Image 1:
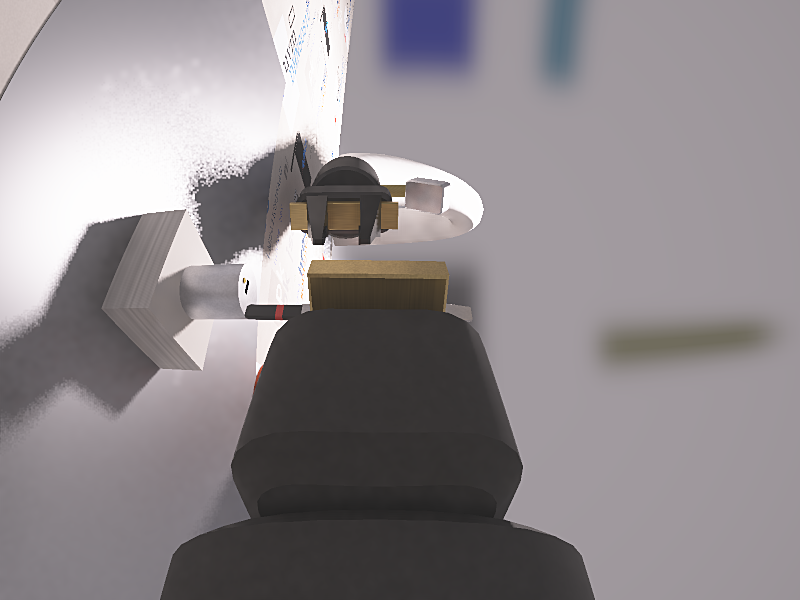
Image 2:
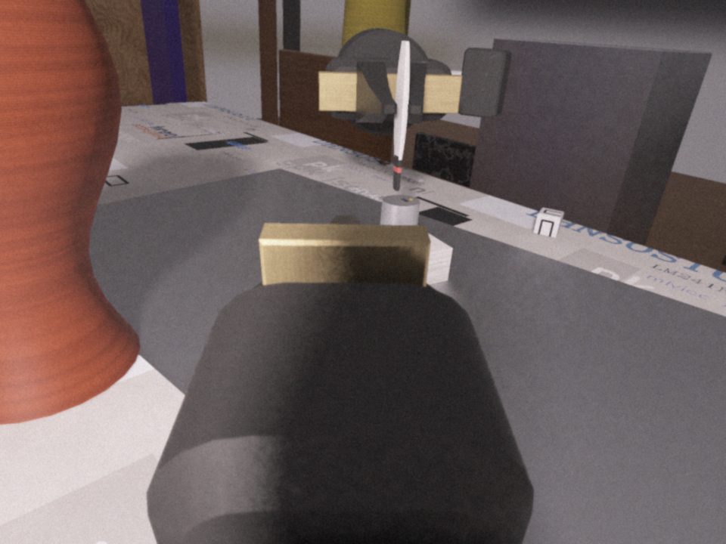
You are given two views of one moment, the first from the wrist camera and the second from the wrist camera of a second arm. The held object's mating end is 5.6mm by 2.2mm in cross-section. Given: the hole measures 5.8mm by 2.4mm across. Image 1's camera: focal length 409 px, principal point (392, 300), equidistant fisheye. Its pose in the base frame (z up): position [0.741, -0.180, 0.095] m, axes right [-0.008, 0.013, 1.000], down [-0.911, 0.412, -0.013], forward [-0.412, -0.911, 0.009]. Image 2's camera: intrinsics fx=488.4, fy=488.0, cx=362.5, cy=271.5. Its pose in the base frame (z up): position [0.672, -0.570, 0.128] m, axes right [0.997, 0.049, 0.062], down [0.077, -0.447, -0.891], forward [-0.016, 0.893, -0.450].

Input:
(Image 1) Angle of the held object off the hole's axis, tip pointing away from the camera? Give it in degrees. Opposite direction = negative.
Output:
-2
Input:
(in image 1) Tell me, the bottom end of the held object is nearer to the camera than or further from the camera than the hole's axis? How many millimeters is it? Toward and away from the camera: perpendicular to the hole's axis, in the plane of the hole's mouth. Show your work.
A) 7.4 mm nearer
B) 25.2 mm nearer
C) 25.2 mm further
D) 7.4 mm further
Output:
Image 1: tip at (246, 311), hole at (247, 287)
Image 2: tip at (396, 189), hole at (404, 200)
Let g be the gap along the axis, d the offset away from image 1's camera, and s the offset downward in image 1
s ≈ 8.7 mm
In image 1 it looks -0.4 mm out along the axis: 0.94 g + 0.34 d - 0.01 s = -0.4
In image 2 it looks 5.3 mm out along the axis: 0.95 g - 0.29 d + 0.11 s = 5.3
Solving: g = 2.3 mm, d = -7.4 mm
Answer: A
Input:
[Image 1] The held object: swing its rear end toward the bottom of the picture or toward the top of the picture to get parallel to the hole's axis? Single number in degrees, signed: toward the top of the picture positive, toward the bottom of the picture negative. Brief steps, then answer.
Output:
Tip at (246, 311)
50 mm back along its center line: (392, 313)
If it were straight, that would be at (392, 310)
The difference has a component of 3.5 px toward the bottom of the picture
At about 3.03 px/mm, that's 3.5 / 3.03 = 1.2 mm
Its rear end leans asin(1.2 / 50) = 1° that way, so its tip points toward the top of the picture
Answer: 1
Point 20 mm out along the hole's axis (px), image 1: (300, 286)
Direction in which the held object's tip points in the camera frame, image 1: [-1.00, -0.01, -0.04]
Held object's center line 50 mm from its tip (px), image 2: (401, 97)
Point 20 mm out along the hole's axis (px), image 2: (408, 164)
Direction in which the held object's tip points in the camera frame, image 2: [-0.03, 0.89, 0.46]
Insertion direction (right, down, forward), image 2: [-0.06, 0.89, 0.45]
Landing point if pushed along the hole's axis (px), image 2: (395, 193)
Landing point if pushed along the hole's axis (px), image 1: (240, 311)
